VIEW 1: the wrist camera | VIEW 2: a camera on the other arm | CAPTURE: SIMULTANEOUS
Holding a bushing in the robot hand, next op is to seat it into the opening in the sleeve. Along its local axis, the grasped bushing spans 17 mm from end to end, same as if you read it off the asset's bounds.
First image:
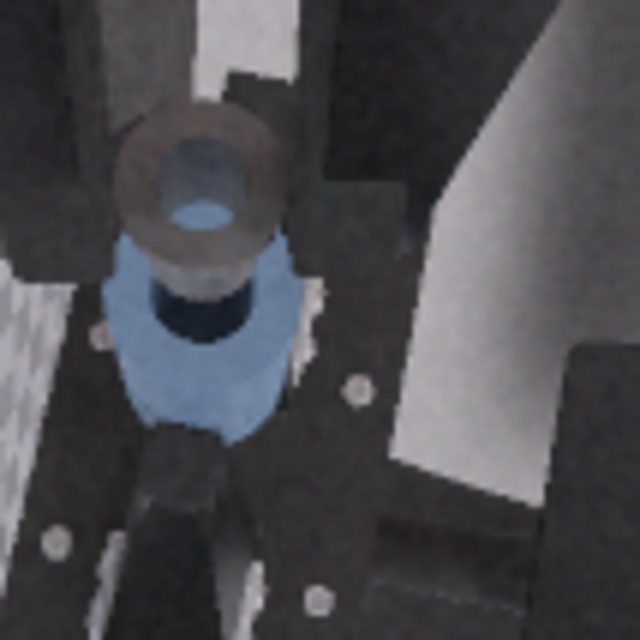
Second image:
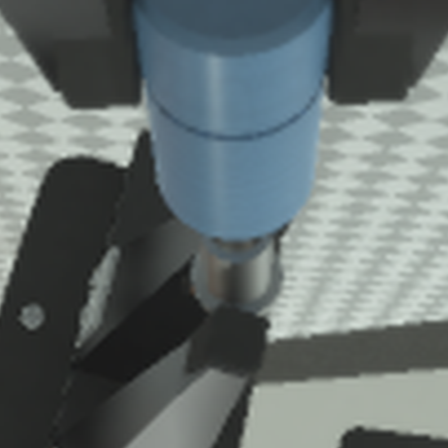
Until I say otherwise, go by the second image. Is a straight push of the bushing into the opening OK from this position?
Yes. It's lined up and straight, so slide it straight in.
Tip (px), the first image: (202, 243)
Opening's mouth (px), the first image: (202, 291)
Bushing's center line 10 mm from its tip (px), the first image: (202, 209)
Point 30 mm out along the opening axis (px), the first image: (200, 197)
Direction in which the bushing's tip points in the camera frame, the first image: [0.04, 0.24, 0.97]
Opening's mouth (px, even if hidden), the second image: (235, 166)
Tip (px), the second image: (236, 228)
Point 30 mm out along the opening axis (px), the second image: (237, 268)
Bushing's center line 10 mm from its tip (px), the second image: (236, 259)
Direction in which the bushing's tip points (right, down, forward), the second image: [-0.05, -0.52, -0.85]
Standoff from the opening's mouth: 16.9 mm
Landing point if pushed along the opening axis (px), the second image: (235, 167)
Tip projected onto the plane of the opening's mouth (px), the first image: (203, 291)
